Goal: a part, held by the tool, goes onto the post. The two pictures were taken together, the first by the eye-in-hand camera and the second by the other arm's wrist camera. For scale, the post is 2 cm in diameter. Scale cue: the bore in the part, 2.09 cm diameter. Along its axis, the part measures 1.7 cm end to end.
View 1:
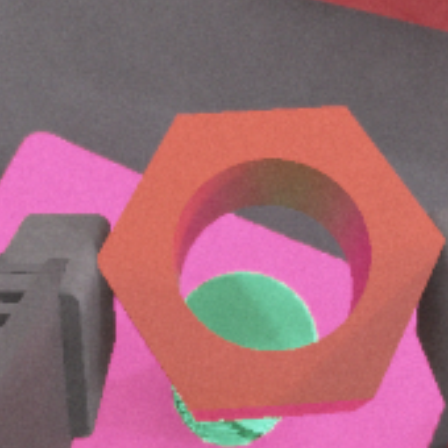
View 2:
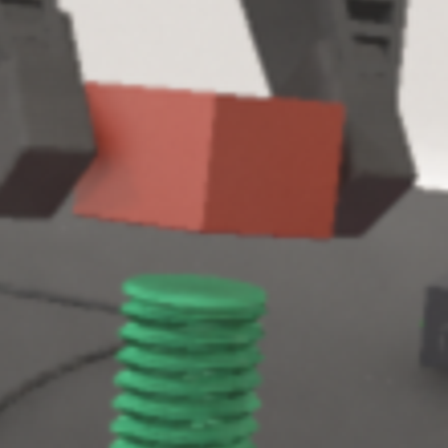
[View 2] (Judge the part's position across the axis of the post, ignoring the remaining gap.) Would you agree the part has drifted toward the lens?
Yes
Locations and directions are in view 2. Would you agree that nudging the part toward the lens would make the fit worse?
Yes
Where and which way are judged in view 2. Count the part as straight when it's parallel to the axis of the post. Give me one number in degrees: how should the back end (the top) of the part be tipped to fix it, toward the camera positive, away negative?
+3°
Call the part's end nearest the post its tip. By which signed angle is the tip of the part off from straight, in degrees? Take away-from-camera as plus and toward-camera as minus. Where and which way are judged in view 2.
-3°
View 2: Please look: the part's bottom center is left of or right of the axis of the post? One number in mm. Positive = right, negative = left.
+0.2
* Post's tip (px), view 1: (243, 341)
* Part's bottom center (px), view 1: (266, 286)
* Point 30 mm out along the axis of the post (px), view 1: (260, 282)
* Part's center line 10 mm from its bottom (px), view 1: (269, 267)
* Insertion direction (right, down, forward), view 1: [-0.05, 0.46, 0.89]
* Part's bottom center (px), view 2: (201, 223)
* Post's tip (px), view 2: (195, 285)
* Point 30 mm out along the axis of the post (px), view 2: (212, 61)
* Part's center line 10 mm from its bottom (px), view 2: (209, 146)
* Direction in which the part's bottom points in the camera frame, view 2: [-0.09, 0.99, 0.07]
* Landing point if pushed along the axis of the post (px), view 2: (196, 292)
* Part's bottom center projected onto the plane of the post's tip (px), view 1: (261, 304)
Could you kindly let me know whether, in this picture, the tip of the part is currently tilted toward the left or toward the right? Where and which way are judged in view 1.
The tip is tilted toward the right.
